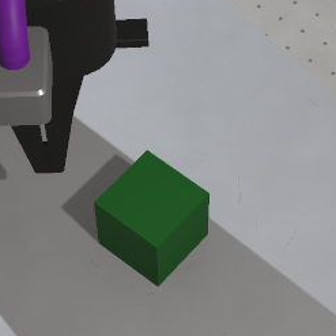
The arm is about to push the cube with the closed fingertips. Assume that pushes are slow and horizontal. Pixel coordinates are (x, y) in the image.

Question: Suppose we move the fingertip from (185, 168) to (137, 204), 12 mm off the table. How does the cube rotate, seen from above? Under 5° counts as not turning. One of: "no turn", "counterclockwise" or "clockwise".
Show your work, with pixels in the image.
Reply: In the image, it goes mostly left.
The center of mass is at (152, 218). Projected to the push's height, it's at (153, 229).
The push's line passes above the center of mass.
Pushing left, above the center of mass, turns it counterclockwise.
Answer: counterclockwise
